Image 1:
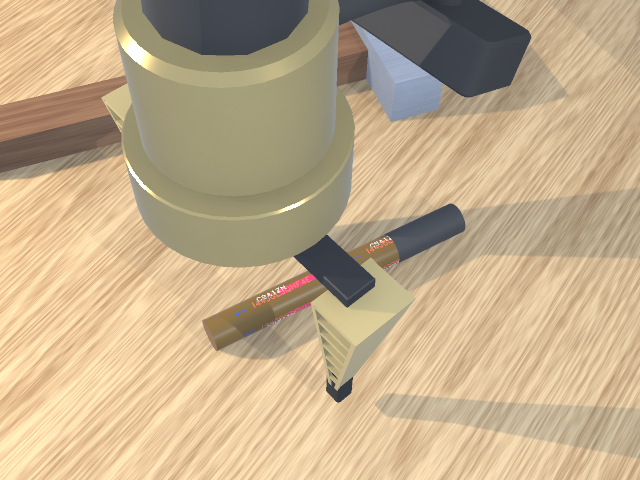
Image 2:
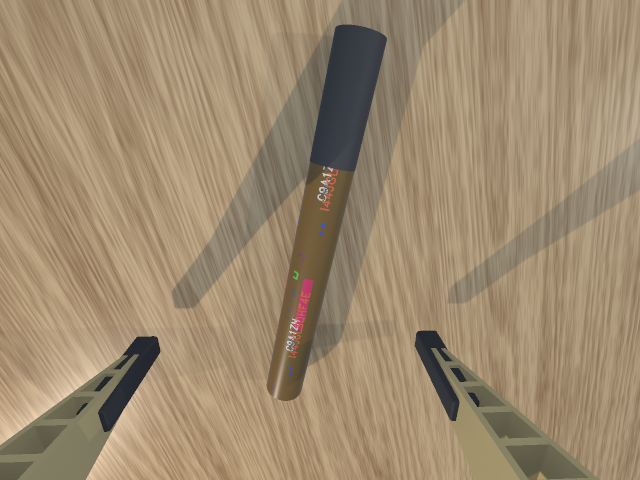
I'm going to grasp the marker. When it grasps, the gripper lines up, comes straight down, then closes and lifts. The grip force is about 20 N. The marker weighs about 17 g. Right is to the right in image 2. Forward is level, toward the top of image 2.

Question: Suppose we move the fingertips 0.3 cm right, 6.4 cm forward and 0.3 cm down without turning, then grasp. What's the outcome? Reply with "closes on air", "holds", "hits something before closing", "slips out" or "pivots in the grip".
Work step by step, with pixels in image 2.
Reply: Open fingertips: (138, 189) and (437, 187)
Their height above the table: 0.7 cm
Way in: clear.
The fingers overlap it by 0.9 cm from their tips.
Width at the pads: 1.5 cm
Once gripped, the pads press on it head-on.
Weight: about 17 g
Center of mass: (315, 243), 2.1 cm horizontally from the middle of where it's gripped
The pads can hold that.
Answer: holds

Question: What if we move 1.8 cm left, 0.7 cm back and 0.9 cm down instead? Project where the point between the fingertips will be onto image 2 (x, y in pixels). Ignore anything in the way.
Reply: (250, 342)
